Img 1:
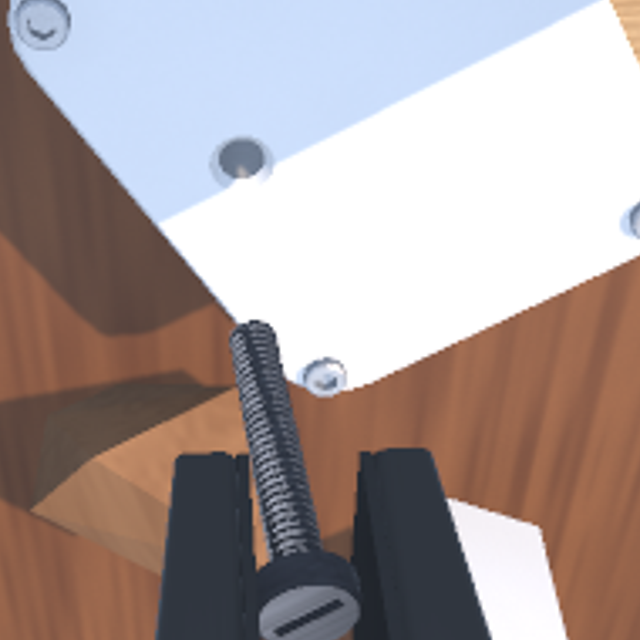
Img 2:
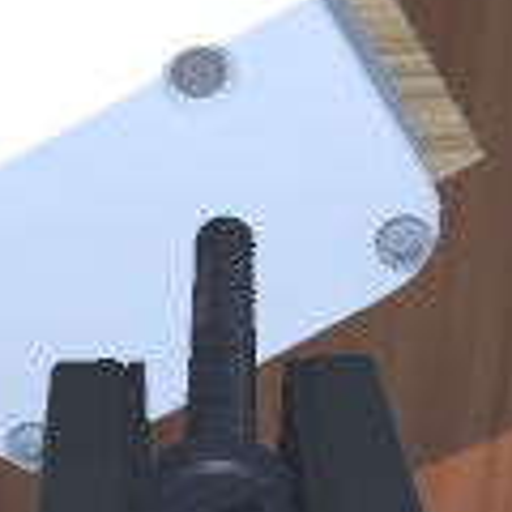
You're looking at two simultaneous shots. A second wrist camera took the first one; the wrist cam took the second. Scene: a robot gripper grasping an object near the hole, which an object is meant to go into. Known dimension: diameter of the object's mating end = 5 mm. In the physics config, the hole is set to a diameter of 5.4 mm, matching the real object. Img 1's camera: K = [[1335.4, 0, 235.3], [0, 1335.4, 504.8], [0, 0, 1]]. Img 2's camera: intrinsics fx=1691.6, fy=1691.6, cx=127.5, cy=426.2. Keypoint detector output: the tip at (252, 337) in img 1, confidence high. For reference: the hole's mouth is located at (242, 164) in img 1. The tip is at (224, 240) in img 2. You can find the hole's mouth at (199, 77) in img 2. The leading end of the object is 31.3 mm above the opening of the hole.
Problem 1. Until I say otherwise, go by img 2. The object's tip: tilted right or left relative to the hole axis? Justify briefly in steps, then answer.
Tip at (224, 240)
30 mm back along its center line: (219, 464)
If it were straight, that would be at (259, 464)
The difference has a component of 39.6 px left
At about 14.92 px/mm, that's 39.6 / 14.92 = 2.7 mm
Its tail end leans asin(2.7 / 30) = 5° that way, so its tip points right
Final answer: right
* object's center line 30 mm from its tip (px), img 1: (297, 561)
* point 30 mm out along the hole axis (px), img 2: (223, 232)
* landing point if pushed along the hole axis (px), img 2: (199, 77)
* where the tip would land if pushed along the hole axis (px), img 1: (242, 164)
